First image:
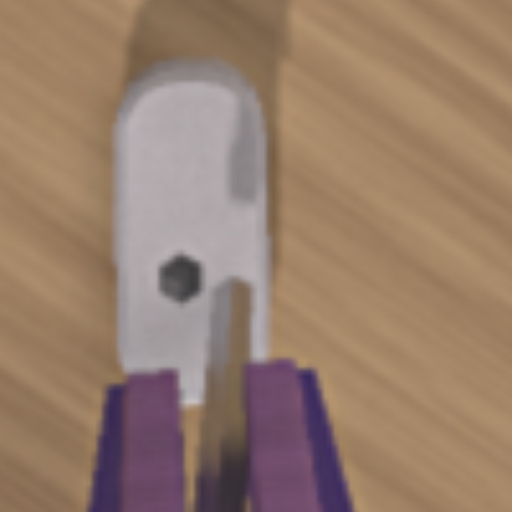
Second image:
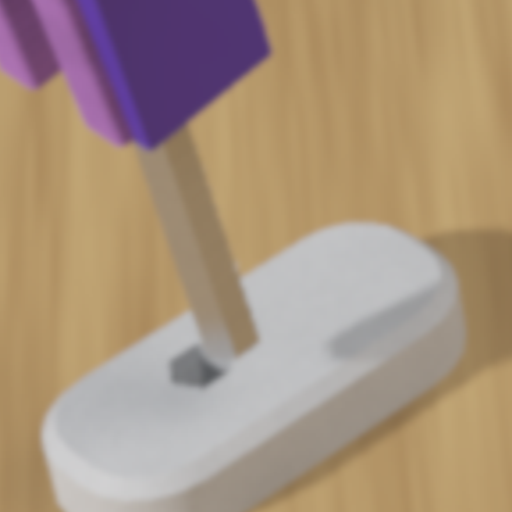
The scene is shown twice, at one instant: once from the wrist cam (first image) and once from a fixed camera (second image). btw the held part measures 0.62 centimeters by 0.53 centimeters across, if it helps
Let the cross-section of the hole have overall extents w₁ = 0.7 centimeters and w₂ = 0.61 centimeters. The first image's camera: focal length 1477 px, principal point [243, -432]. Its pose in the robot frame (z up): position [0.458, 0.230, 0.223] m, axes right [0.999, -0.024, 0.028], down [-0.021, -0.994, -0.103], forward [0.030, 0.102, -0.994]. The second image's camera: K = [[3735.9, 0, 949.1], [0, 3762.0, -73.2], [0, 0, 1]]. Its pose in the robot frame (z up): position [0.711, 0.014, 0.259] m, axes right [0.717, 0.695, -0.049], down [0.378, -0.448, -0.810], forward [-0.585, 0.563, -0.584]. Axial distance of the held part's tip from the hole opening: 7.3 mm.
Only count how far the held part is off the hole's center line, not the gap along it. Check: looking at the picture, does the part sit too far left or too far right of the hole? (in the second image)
Too far right

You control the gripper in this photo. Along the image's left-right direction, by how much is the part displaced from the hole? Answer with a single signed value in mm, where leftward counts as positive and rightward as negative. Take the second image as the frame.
-3.5 mm

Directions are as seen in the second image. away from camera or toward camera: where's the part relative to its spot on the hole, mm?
toward camera, 6.3 mm

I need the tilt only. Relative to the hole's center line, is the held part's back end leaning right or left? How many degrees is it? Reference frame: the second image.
Left, 5°

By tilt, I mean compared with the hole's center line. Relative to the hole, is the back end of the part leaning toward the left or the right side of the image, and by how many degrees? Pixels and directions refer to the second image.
Toward the left side, 5 degrees
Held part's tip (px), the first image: [234, 296]
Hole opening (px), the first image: [181, 278]
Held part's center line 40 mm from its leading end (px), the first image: [223, 469]
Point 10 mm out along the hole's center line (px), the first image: [180, 307]
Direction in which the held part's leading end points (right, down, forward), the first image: [0.02, 0.03, 1.00]
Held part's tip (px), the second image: [232, 342]
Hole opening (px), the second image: [200, 365]
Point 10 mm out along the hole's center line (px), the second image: [183, 290]
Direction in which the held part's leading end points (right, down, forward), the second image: [0.14, 0.79, 0.59]
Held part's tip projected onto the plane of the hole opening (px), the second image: [244, 397]
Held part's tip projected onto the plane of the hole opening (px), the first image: [233, 276]

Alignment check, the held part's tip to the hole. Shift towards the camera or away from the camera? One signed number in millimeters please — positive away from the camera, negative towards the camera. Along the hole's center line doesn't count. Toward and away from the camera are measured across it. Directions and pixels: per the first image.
+0.2

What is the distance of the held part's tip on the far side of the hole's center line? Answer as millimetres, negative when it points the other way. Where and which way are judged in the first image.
-0.2
